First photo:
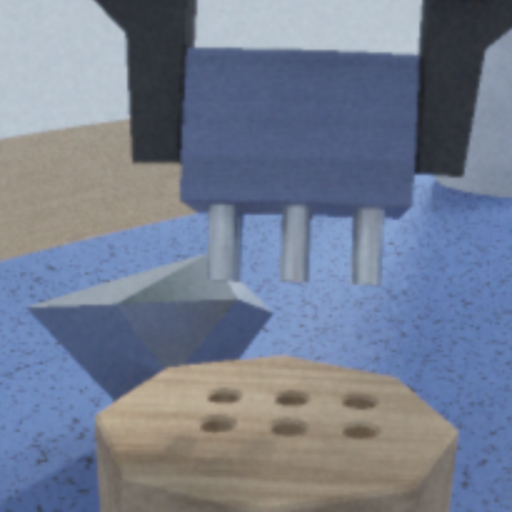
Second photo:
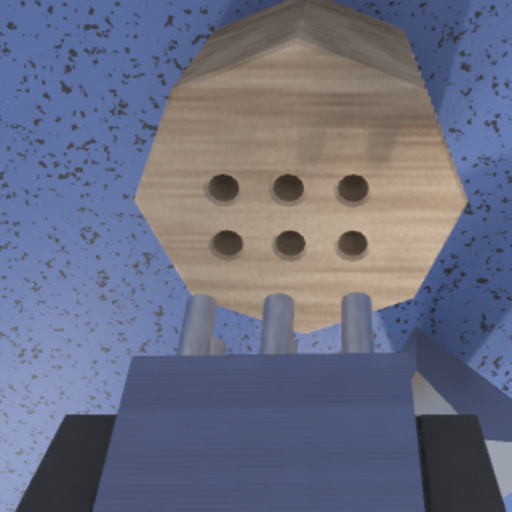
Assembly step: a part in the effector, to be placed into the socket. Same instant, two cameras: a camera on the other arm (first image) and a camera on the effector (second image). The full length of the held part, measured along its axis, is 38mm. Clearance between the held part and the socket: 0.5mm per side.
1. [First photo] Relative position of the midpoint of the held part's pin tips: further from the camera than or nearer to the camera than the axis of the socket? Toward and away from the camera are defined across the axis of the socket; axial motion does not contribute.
Further
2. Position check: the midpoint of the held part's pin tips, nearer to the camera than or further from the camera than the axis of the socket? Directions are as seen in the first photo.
Further
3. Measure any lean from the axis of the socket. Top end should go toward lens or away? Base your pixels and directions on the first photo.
toward
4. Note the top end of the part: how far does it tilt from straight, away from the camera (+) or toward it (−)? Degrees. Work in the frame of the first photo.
18°
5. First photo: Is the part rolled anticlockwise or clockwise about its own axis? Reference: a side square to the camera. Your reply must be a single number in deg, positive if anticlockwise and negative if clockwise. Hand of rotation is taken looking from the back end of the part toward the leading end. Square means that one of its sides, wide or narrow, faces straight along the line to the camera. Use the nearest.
-1
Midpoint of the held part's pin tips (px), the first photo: (294, 282)
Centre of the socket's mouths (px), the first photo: (289, 411)
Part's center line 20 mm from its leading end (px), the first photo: (299, 166)
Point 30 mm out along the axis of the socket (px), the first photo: (296, 242)
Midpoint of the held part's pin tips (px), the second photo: (281, 323)
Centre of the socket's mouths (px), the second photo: (289, 218)
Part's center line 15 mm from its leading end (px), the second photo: (275, 416)
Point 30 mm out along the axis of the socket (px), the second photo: (273, 326)
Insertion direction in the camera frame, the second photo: [0.00, -0.38, 0.92]
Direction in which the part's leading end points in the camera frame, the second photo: [-0.02, -0.64, 0.76]
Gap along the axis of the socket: 21.1 mm
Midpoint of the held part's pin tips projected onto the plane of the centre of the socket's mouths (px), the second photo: (291, 249)
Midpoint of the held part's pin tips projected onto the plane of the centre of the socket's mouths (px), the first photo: (290, 395)
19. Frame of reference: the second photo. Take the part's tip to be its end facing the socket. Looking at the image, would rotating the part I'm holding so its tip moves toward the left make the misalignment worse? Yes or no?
Yes
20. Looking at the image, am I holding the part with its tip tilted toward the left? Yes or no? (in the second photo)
Yes
